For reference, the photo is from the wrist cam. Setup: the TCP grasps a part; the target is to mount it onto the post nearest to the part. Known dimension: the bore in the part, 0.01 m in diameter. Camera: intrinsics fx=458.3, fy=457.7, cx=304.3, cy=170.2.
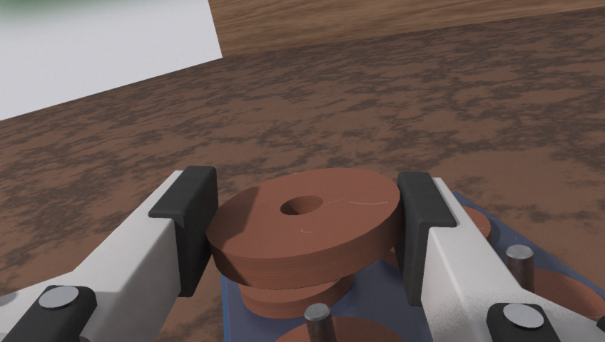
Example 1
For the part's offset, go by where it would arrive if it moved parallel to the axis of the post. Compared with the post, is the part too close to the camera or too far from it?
Too close
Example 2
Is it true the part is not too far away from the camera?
Yes
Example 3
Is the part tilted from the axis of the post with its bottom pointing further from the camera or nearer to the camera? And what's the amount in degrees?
0.0°
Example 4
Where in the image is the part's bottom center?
(307, 232)
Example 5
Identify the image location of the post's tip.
(316, 310)
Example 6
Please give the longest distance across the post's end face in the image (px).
23 px
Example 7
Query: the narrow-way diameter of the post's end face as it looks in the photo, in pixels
14 px
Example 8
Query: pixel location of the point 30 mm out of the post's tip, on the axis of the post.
(292, 204)
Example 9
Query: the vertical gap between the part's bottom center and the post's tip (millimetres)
23.2 mm
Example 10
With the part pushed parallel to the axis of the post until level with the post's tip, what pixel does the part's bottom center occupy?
(325, 314)
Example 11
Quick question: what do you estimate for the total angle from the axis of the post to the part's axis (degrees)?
0.0°
